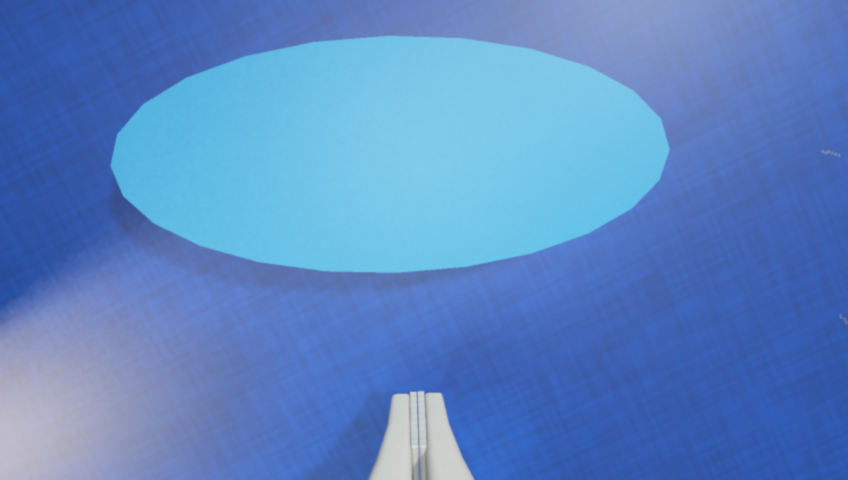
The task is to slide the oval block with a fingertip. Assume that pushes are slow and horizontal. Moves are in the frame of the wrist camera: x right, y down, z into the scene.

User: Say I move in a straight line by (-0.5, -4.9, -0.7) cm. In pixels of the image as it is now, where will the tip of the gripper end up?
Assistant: (395, 192)

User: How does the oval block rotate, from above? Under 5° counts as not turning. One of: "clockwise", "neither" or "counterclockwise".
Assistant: neither
